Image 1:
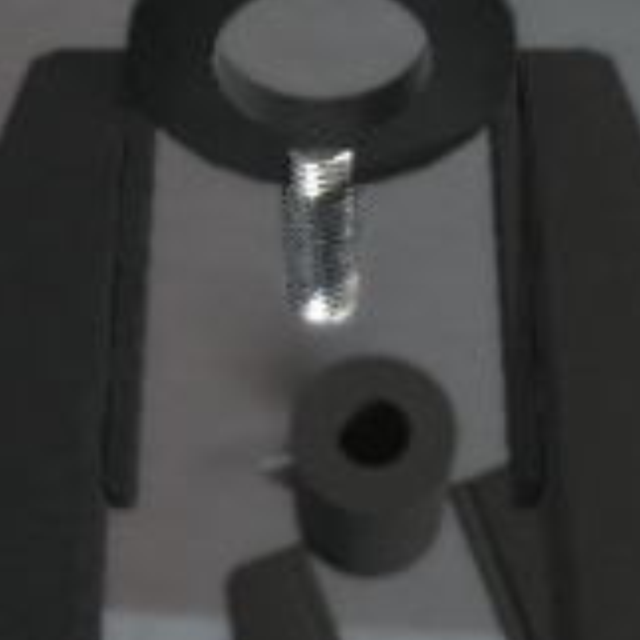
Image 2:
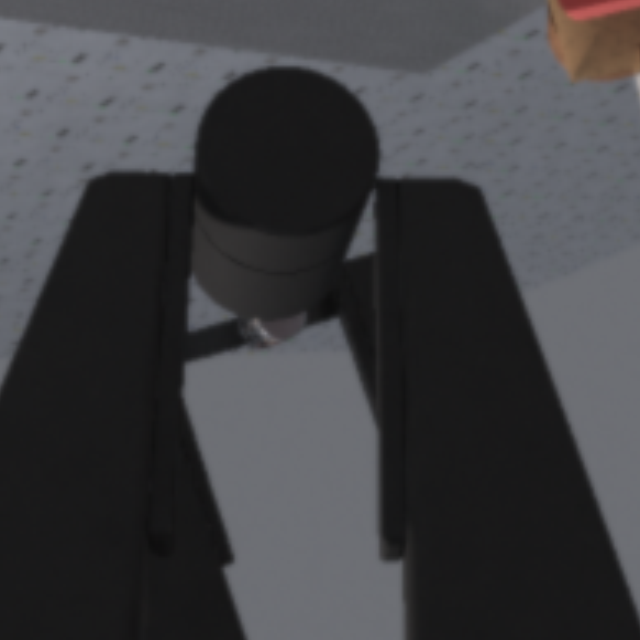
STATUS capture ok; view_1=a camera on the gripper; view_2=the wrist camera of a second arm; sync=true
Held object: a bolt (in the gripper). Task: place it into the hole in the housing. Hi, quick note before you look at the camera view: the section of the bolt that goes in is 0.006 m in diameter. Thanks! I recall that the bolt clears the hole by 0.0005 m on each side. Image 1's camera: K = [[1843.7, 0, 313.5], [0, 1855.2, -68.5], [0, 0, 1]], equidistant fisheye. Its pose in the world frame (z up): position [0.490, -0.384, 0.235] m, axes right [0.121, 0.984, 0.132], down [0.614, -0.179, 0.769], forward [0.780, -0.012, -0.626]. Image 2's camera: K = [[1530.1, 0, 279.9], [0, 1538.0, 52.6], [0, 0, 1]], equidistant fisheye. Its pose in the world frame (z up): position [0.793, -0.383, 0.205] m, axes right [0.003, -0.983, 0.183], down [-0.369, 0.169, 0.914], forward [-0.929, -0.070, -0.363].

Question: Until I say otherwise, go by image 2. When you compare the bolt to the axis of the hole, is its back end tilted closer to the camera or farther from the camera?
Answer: Farther
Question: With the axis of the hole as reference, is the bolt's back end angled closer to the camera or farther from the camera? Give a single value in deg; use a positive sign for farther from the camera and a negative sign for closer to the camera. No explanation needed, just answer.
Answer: 11
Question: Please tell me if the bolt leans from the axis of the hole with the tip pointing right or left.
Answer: Right
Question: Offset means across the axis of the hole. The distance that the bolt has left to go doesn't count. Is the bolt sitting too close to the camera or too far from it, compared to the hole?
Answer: Too far
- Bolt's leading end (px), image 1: [319, 294]
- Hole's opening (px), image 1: [373, 432]
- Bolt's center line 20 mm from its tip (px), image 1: [321, 119]
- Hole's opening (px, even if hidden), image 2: [265, 244]
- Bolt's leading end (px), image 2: [281, 316]
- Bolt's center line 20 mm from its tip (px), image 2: [253, 328]
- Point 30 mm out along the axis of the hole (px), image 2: [243, 331]
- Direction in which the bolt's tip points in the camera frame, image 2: [0.18, -0.24, -0.95]
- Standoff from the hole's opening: 30.4 mm
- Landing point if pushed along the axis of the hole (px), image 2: [309, 225]
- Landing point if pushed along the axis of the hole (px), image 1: [321, 426]
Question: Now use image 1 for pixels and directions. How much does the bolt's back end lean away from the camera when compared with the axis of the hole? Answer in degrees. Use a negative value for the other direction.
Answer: 13
